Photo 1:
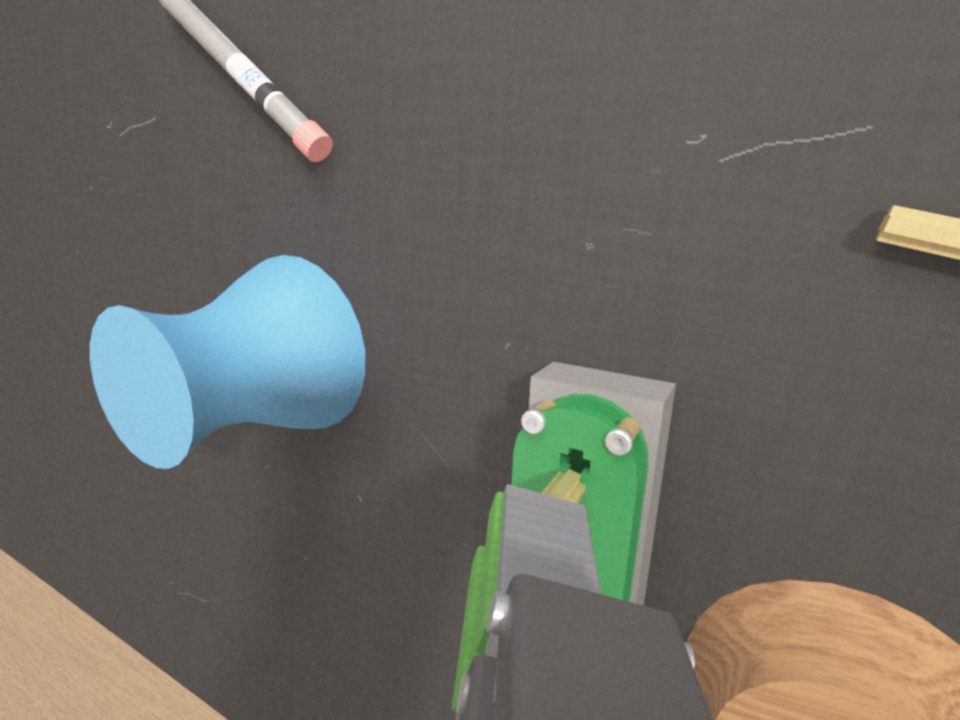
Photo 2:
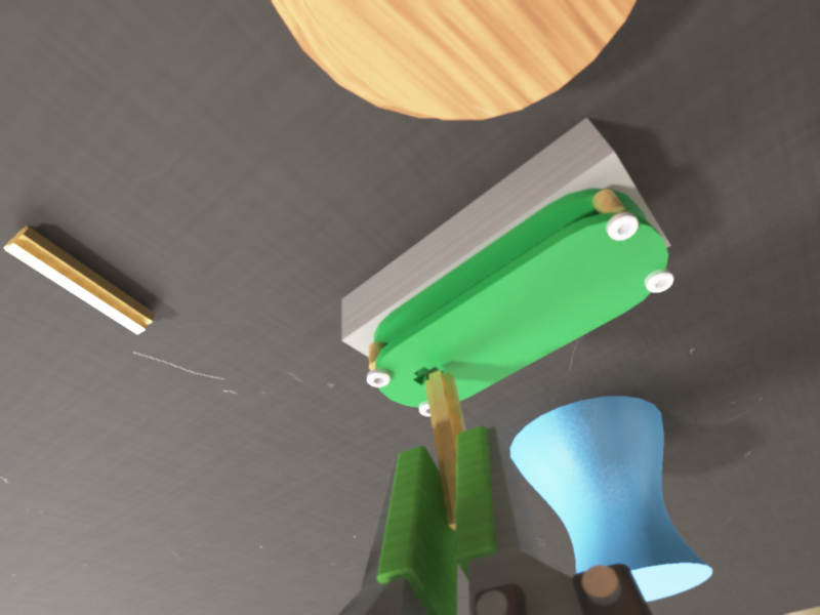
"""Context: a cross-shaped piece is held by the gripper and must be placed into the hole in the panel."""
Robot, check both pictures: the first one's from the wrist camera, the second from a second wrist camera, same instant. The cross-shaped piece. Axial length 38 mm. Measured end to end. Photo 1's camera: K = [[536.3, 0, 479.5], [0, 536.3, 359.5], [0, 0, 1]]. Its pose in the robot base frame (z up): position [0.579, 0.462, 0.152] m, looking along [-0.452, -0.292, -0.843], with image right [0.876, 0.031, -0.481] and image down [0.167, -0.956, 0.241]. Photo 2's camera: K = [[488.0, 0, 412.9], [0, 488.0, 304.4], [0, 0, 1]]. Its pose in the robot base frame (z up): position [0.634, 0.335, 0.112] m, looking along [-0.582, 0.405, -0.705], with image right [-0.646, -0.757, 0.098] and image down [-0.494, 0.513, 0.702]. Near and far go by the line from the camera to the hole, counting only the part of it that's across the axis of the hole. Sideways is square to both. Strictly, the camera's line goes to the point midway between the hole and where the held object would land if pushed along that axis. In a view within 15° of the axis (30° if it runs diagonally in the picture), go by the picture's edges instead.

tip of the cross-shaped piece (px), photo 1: [570, 483]
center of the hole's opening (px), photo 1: [574, 463]
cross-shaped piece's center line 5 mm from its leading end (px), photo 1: [563, 493]
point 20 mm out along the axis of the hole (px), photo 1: [545, 499]
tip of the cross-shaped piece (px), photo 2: [439, 379]
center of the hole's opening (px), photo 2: [428, 376]
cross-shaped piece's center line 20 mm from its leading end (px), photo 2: [452, 445]
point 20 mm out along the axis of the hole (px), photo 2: [437, 440]
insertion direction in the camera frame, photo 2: [-0.10, -0.70, 0.71]
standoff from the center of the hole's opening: 3.6 mm
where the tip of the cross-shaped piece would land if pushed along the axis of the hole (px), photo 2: [438, 368]
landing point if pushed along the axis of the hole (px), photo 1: [575, 477]
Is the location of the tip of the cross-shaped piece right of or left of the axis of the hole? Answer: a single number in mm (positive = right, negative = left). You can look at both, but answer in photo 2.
3.0
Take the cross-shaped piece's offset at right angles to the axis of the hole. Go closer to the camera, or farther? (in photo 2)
Farther.
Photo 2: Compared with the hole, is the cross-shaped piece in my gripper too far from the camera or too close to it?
It's too close to the camera.
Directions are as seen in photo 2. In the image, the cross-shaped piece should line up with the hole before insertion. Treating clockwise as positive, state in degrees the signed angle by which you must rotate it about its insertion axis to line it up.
-15°
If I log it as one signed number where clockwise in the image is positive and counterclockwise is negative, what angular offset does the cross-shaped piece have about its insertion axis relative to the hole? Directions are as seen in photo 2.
15°
